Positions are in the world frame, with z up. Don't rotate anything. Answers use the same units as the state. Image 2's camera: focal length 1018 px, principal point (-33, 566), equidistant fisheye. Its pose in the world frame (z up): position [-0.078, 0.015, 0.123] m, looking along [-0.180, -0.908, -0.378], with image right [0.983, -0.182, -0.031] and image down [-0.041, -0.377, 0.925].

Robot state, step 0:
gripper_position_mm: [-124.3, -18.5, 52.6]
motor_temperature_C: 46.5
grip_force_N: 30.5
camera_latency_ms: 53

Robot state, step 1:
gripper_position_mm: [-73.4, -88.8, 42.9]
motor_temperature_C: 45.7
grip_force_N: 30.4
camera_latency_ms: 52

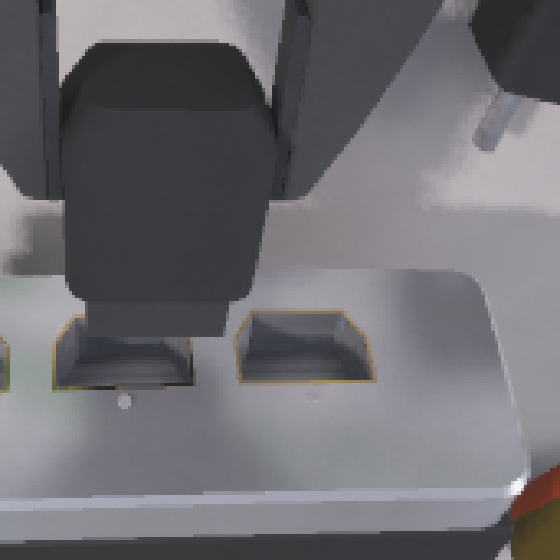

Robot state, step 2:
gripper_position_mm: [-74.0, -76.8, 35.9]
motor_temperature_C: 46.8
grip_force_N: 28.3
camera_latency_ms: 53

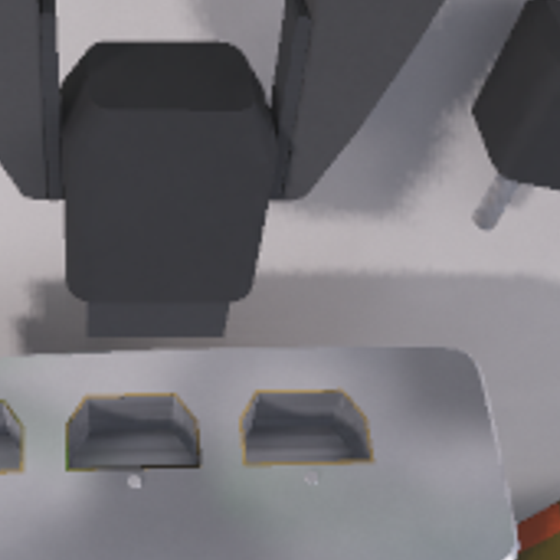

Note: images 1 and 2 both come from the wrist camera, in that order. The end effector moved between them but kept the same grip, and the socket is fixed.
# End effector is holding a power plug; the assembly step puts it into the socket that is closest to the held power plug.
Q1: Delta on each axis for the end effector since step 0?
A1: [50.3, -58.3, -16.7]

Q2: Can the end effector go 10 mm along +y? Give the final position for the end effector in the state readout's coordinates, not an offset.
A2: [-74.0, -66.8, 35.9]
